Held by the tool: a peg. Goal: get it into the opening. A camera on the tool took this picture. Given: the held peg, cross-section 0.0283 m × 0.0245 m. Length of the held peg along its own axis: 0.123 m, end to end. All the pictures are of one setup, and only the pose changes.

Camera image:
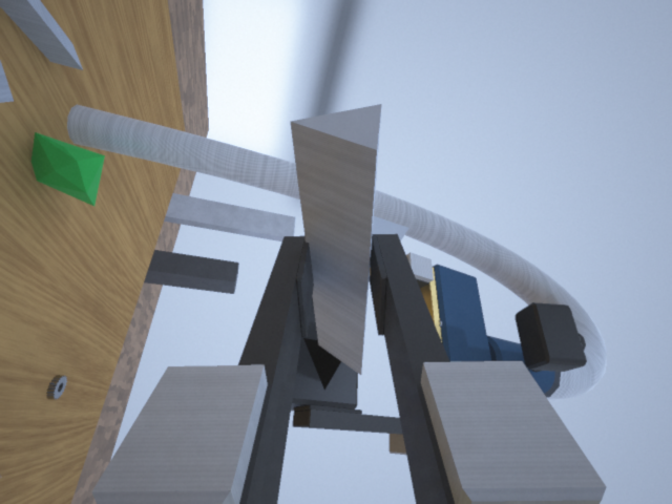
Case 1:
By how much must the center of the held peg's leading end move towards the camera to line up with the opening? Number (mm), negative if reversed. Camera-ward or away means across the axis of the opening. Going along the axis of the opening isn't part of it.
6.8
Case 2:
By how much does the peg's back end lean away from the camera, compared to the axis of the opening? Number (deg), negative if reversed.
-17
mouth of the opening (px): (326, 357)

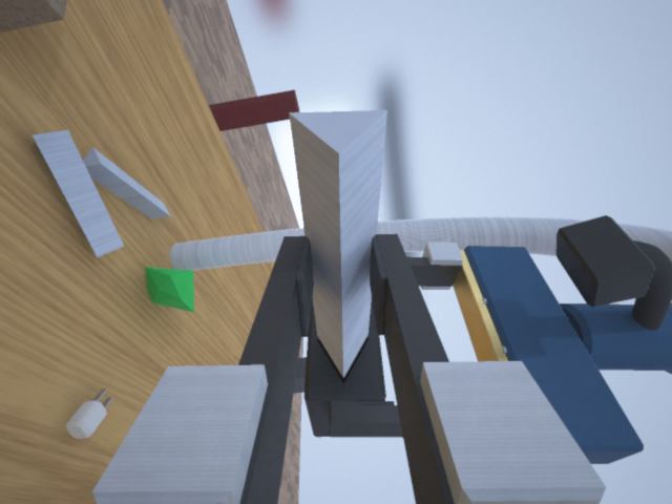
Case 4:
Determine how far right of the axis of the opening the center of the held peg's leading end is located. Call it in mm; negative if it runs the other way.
0.0
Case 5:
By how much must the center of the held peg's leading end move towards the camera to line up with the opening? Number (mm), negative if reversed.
0.0
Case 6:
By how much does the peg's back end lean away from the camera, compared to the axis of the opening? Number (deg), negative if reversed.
0
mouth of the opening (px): (343, 352)

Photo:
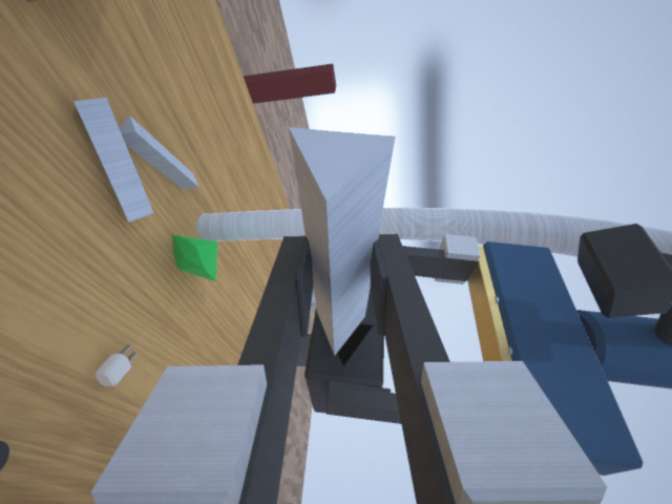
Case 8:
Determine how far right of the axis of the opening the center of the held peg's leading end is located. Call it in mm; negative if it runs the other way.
-4.2
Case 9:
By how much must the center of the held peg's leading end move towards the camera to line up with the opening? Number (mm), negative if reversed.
4.8
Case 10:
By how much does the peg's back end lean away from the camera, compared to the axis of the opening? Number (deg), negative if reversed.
-8
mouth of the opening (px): (346, 336)

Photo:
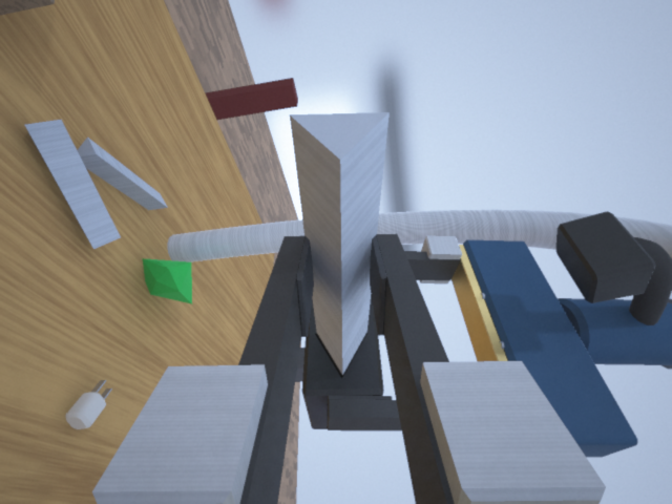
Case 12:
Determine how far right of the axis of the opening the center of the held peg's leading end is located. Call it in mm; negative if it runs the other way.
0.5
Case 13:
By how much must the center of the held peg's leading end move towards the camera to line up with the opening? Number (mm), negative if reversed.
-0.1
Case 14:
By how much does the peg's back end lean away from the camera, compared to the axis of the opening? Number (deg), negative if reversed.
0
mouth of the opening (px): (341, 347)

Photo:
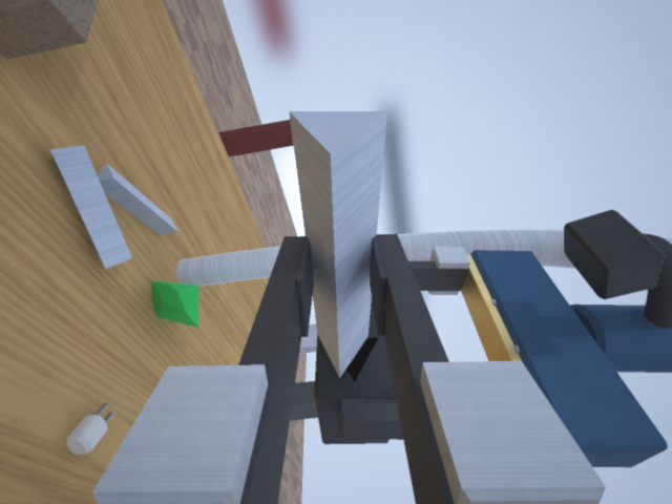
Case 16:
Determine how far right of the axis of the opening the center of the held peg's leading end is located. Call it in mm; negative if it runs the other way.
-6.2
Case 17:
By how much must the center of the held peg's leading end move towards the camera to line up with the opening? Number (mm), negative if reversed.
0.2
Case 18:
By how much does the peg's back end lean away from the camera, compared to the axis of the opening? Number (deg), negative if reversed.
-4
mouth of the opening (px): (353, 351)

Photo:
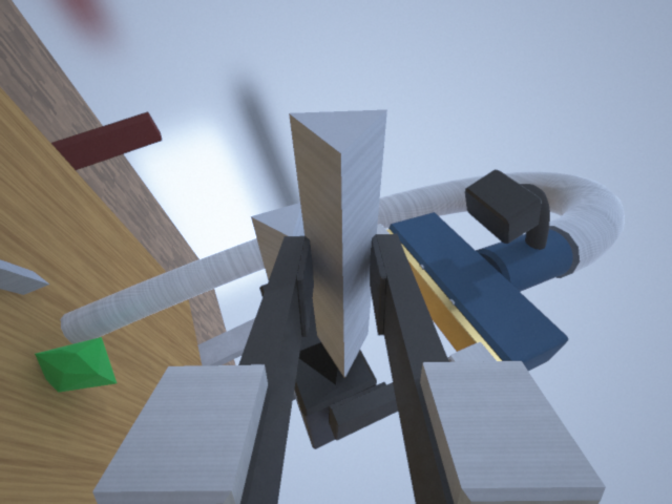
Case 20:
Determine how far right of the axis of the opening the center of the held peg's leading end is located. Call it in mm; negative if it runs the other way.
11.3
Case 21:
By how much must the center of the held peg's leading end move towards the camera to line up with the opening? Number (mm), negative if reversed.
0.4
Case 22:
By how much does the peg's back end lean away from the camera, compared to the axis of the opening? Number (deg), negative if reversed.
0
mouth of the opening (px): (323, 356)

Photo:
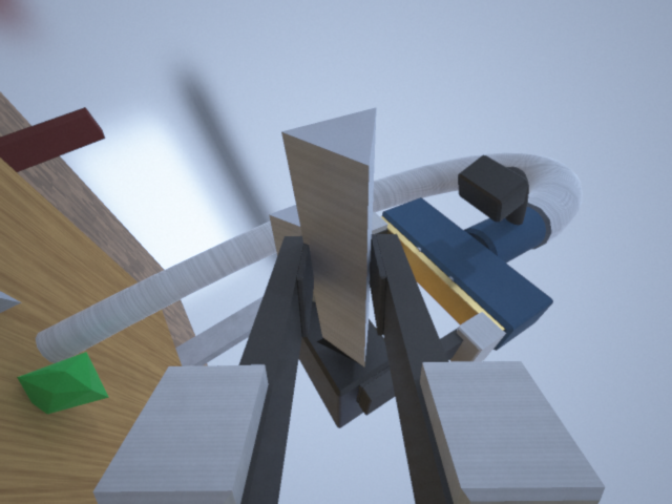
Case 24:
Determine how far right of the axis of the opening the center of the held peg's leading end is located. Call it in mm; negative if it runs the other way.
3.5
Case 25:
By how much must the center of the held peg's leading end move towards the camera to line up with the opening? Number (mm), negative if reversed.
-5.5
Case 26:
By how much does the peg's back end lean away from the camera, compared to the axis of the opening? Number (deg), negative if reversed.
-3
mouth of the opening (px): (345, 340)

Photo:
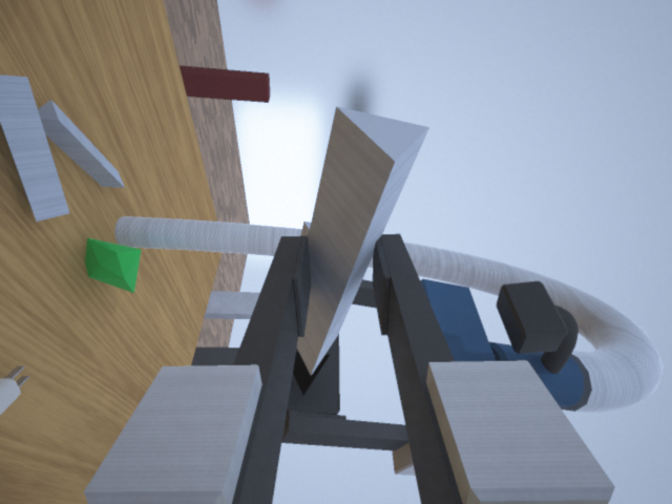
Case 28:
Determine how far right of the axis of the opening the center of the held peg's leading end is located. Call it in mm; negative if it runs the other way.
0.0
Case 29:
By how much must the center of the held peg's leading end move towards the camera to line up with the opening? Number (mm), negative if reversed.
0.1
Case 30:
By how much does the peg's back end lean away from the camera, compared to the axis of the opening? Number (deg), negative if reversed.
0
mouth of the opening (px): (305, 365)
